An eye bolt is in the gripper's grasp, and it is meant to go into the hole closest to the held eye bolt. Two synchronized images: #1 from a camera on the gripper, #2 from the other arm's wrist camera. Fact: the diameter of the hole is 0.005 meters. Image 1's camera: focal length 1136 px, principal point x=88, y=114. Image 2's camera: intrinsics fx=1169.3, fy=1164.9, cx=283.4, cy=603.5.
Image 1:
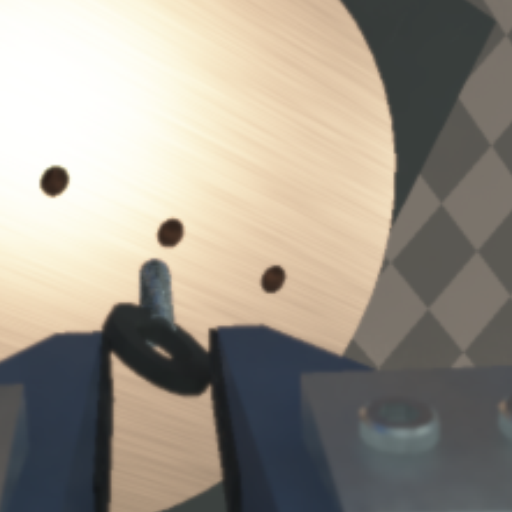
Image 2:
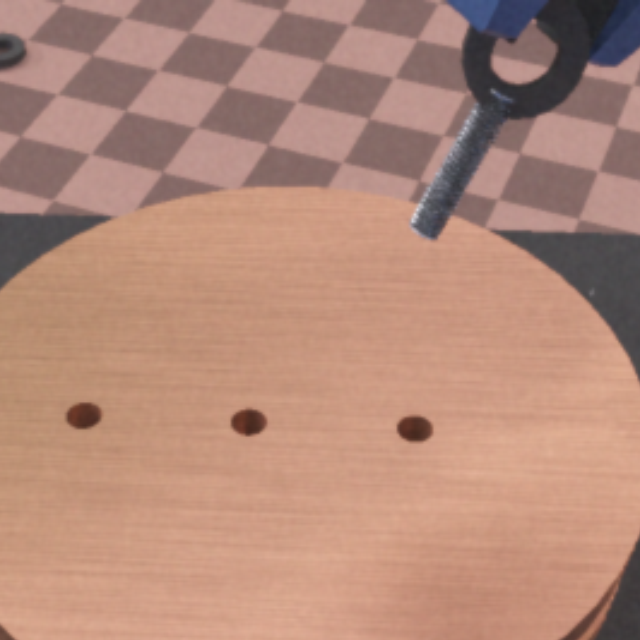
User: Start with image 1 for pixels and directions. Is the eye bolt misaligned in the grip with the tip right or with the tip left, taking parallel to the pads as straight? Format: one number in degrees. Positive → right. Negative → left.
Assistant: 0

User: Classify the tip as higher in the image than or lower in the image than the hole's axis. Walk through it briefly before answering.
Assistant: Tip at x=154, y=272, hole at x=54, y=181
Gap along the axis ≈ 30.5 mm
Pushed straight in, it lands at x=57, y=200
Its miss has a component of 19.7 px down in the image
Scale that way ≈ 6.48 px/mm
Offset = 19.7 / 6.48 = 3.0 mm
Answer: lower

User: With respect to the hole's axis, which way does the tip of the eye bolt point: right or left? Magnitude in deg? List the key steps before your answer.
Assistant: Tip at x=154, y=272
20 mm back along its center line: x=158, y=342
If it were straight, that would be at x=241, y=337
The difference has a component of 74.7 px left
At about 8.2 px/mm, that's 74.7 / 8.2 = 9.1 mm
Its rear end leans asin(9.1 / 20) = 27° that way, so its tip points right
Answer: 27 degrees right

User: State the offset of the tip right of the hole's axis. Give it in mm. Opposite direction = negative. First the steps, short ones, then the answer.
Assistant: Tip at x=154, y=272, hole at x=54, y=181
Gap along the axis ≈ 30.5 mm
Pushed straight in, it lands at x=57, y=200
Its miss has a component of 2.6 px right
Scale that way ≈ 6.29 px/mm
Offset = 2.6 / 6.29 = 0.4 mm
Answer: 0.4
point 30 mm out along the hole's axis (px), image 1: x=150, y=248
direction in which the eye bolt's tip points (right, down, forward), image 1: [0.04, -0.24, 0.97]
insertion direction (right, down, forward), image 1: [-0.42, -0.23, 0.88]
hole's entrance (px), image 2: x=415, y=428
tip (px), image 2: x=423, y=231
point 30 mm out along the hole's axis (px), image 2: x=439, y=249
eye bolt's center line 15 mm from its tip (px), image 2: x=491, y=111
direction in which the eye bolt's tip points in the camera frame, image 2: [-0.41, 0.66, 0.63]
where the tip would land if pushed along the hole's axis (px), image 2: x=401, y=415

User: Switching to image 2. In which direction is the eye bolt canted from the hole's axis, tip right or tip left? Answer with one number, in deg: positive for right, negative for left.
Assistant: -22

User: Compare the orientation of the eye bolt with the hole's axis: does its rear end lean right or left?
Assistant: right

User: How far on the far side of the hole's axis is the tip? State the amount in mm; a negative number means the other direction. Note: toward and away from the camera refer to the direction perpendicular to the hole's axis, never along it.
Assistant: 2.2

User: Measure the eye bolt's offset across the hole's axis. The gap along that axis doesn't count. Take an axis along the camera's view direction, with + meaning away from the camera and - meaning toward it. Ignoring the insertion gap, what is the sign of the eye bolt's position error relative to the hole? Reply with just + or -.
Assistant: +
